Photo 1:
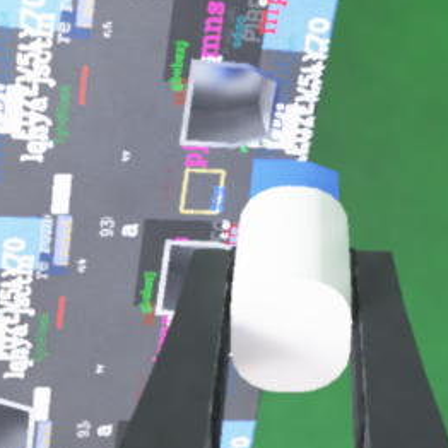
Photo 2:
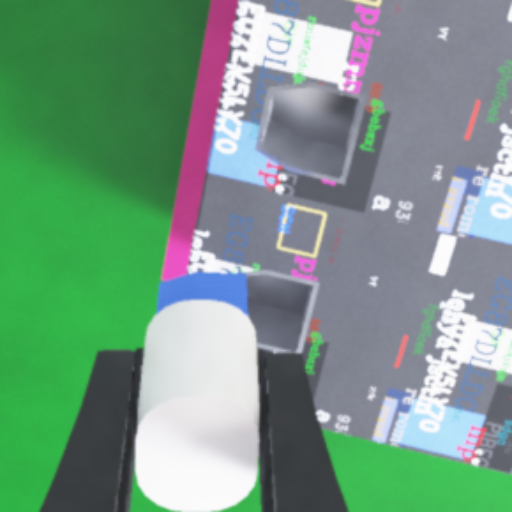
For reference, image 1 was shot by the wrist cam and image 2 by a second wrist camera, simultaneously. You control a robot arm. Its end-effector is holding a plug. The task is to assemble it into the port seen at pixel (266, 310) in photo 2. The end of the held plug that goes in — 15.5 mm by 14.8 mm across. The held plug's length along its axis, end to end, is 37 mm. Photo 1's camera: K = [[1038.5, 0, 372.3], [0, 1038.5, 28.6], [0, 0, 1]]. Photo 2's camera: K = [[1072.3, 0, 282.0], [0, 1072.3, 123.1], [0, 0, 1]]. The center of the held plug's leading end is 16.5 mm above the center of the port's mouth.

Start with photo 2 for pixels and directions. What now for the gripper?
Swing the plug's back end 9.5° left and 2.6° away from the camera, pivoting on its leading end. Twist it 8.1° clockwise, as seen from its back end. Shift the plug 11 mm right and 8 mm away from the camera. Then push it straight in.
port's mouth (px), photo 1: (231, 105)
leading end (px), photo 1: (295, 196)
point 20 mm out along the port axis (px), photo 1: (243, 160)
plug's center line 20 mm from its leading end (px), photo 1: (293, 266)
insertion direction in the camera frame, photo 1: [-0.22, -0.40, 0.89]
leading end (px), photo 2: (201, 309)
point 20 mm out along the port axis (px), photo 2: (251, 375)
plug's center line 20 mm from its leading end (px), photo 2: (199, 381)
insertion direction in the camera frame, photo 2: [0.12, -0.42, 0.90]
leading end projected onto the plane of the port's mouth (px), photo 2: (218, 258)
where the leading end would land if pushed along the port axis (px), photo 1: (281, 149)
